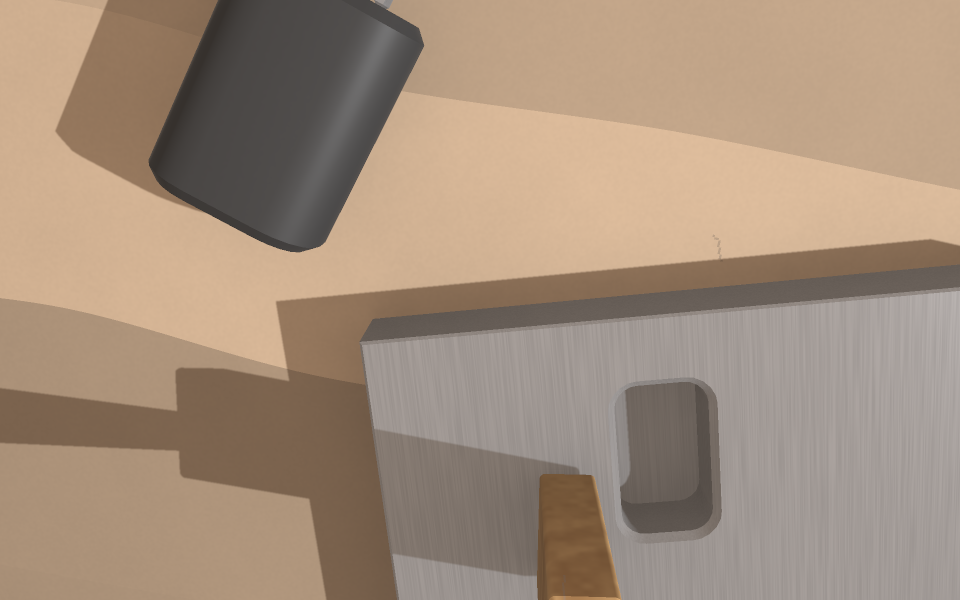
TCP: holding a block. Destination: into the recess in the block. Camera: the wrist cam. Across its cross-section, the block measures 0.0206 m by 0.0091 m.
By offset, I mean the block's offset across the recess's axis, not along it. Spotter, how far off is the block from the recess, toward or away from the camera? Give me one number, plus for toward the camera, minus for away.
-7.0 mm

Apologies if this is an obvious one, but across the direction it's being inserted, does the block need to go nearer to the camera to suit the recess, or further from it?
nearer

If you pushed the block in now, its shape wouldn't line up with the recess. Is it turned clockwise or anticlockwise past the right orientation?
It's turned clockwise past it.

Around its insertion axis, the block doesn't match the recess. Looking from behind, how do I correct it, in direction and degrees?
Counter-clockwise by 6°

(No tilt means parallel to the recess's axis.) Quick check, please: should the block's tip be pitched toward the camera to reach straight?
Yes

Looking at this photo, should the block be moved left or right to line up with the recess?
It should be moved right.
